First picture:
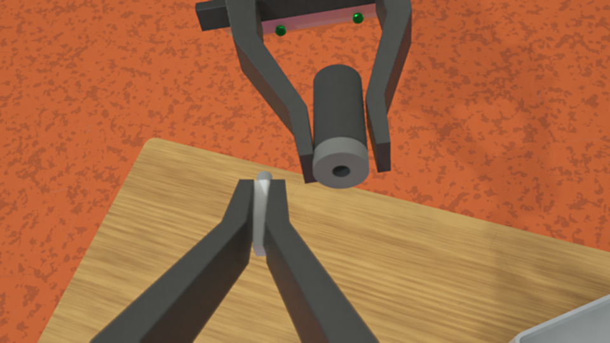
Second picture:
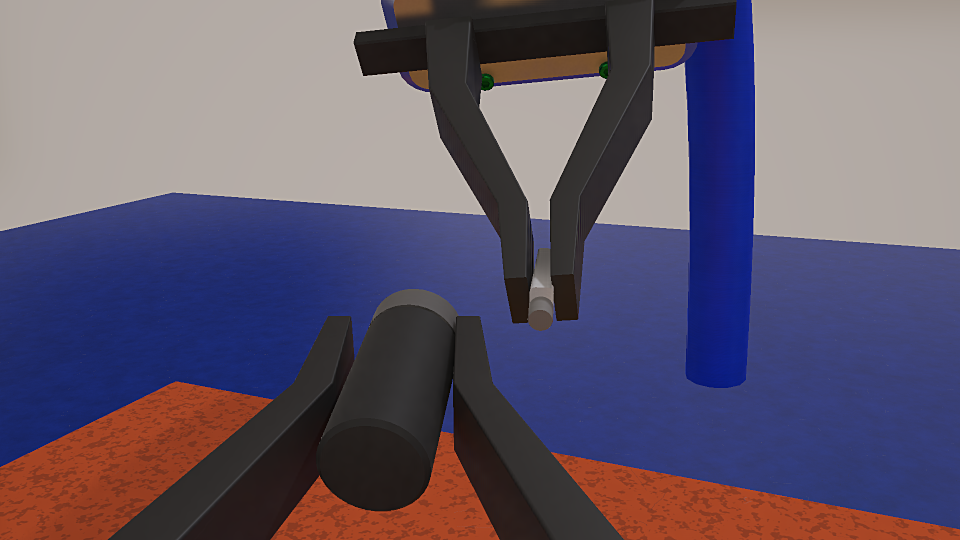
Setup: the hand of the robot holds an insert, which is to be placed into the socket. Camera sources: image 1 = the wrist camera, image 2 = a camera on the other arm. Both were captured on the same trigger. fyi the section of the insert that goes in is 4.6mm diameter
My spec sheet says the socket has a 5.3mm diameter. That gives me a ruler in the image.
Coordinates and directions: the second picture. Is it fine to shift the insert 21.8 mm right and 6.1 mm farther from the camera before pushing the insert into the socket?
No. That move goes the wrong way. Shift the insert 21.8 mm left and 6.1 mm farther from the camera. Then guide it straight in.
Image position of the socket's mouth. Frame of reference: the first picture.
(341, 171)
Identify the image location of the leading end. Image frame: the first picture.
(264, 175)
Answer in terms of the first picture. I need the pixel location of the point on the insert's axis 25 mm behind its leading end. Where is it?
(259, 248)
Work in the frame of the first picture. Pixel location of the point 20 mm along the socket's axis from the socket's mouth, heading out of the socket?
(343, 227)
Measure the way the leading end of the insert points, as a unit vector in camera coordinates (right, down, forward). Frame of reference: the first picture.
[0.01, -0.77, 0.64]
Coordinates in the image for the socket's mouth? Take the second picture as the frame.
(417, 329)
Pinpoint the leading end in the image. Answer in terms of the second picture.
(540, 320)
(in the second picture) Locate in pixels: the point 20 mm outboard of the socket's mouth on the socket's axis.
(433, 280)
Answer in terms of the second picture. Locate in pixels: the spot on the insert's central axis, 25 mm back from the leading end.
(544, 261)
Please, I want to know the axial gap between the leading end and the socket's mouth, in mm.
1.4 mm
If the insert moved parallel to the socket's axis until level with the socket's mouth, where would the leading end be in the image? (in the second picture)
(539, 324)
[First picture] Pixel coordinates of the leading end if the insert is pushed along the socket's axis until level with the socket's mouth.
(264, 172)
